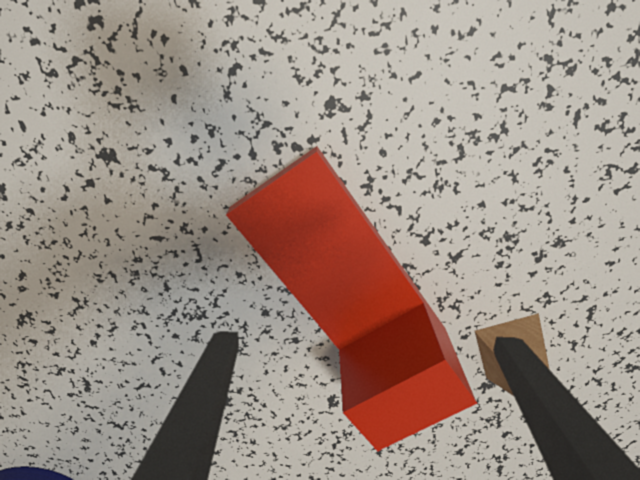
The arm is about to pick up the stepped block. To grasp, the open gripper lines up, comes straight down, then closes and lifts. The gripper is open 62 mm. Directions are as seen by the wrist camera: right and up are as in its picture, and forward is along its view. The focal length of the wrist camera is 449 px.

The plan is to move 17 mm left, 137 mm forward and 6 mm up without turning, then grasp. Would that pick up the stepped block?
No
